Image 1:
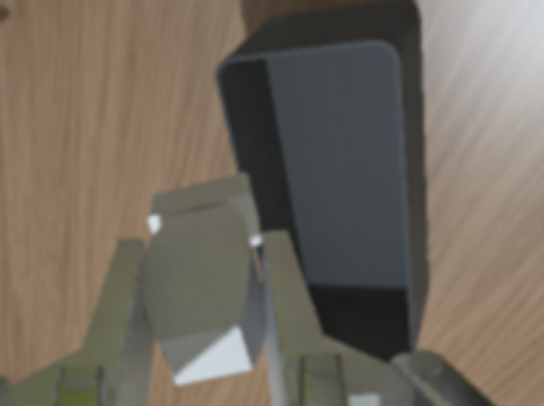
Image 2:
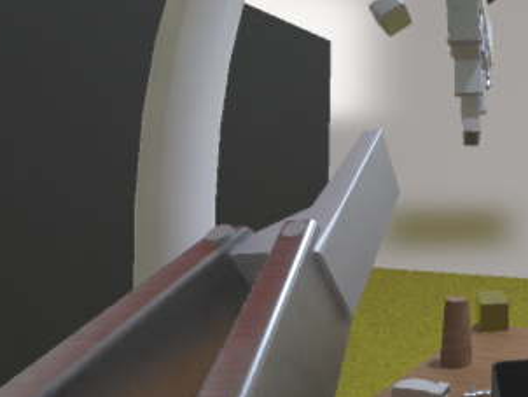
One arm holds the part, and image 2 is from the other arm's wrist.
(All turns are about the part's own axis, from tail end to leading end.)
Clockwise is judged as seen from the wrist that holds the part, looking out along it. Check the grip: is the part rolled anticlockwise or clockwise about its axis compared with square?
anticlockwise
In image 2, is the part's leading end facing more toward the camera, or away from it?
toward
